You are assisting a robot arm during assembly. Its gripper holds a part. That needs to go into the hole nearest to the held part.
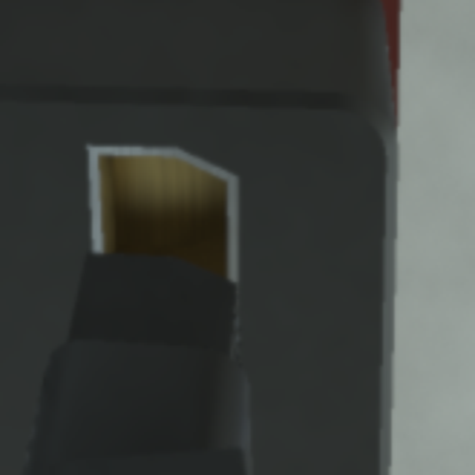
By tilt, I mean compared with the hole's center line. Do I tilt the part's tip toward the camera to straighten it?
No.
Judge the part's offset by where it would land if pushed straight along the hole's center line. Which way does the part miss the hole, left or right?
right
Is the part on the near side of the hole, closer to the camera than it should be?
Yes
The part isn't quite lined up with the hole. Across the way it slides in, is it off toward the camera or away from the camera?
toward
